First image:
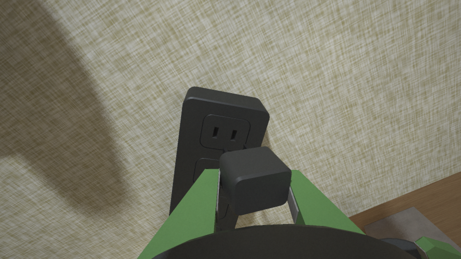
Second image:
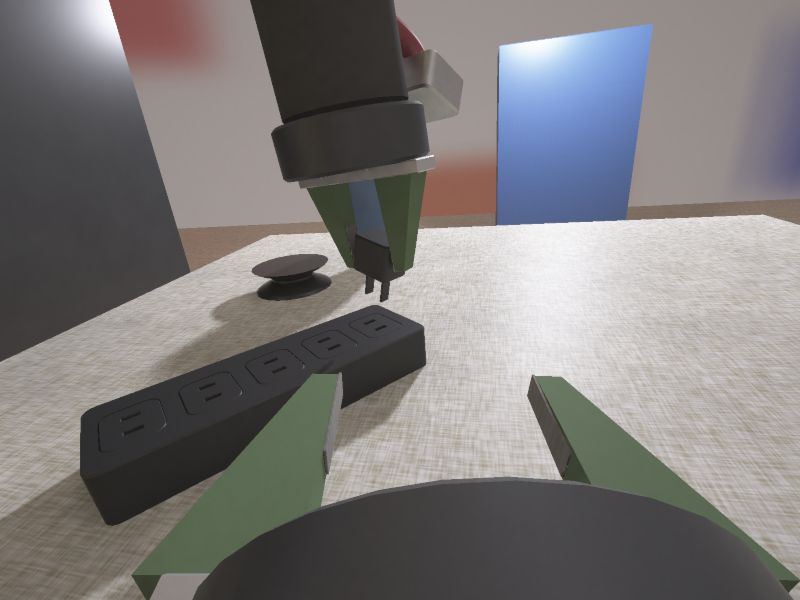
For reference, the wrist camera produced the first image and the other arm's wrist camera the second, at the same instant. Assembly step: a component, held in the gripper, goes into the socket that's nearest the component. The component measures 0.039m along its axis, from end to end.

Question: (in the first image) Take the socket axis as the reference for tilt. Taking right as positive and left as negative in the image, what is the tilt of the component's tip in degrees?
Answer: -13°
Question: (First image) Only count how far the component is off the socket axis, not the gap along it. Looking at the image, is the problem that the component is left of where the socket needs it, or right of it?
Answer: It's right of it.
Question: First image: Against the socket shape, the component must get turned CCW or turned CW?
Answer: CW
